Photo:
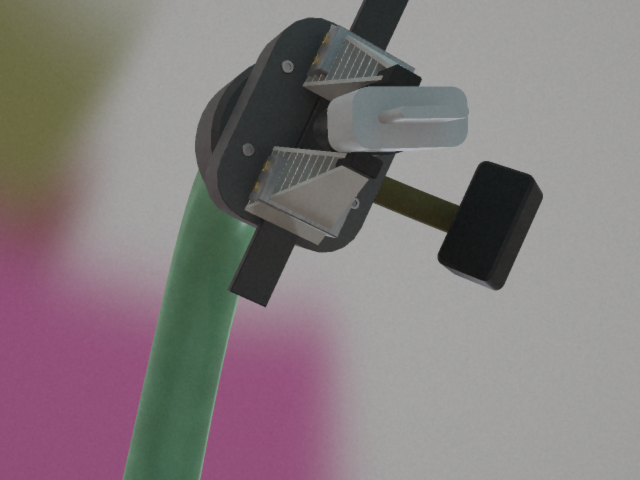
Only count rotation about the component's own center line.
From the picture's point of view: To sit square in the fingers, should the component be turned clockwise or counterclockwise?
Clockwise

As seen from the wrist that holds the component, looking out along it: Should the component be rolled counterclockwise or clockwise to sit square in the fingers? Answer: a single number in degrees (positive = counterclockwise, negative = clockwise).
+28

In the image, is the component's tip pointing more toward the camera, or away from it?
Toward

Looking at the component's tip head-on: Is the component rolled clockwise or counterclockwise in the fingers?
Counterclockwise

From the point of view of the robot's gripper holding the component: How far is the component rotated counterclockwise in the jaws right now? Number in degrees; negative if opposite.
-28
